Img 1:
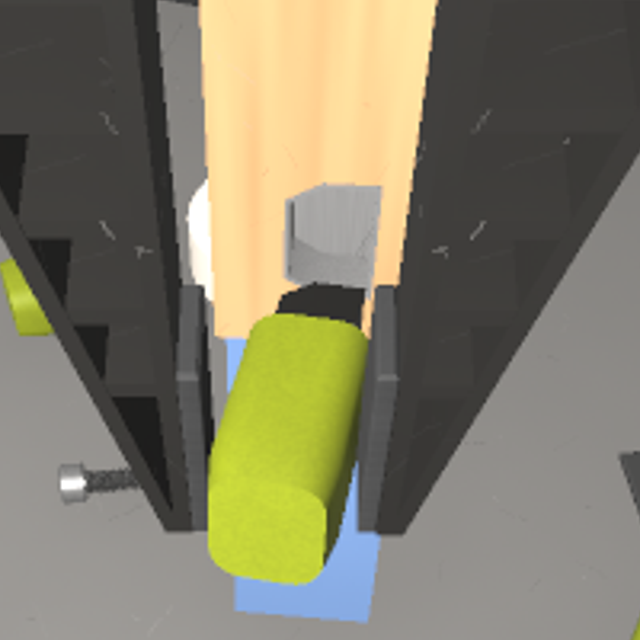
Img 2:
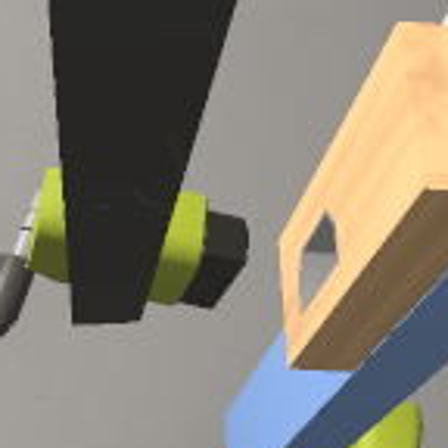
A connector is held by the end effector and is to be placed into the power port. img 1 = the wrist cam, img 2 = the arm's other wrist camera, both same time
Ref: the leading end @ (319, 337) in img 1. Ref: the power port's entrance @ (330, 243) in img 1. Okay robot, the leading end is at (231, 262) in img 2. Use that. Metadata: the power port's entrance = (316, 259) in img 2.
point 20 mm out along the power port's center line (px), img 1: (317, 349)
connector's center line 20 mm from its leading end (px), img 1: (292, 437)
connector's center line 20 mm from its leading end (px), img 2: (127, 239)
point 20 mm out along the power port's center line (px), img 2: (208, 252)
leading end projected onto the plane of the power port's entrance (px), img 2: (311, 267)
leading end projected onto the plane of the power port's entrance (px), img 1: (329, 258)
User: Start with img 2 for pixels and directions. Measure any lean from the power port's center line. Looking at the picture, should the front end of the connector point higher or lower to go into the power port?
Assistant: higher
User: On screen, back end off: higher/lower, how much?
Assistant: Higher, 8°
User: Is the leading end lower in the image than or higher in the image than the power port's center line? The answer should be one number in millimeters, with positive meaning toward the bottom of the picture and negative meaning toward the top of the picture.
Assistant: +1.4
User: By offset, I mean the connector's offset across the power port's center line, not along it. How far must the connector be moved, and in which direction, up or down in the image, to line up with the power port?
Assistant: 1.4 mm up
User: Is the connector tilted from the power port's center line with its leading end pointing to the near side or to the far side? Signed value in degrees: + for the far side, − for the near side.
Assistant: +2
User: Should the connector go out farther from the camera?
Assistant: No
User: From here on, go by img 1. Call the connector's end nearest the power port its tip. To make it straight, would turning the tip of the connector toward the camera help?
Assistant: Yes
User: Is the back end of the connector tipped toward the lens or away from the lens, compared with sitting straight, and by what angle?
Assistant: Toward the lens, 6°
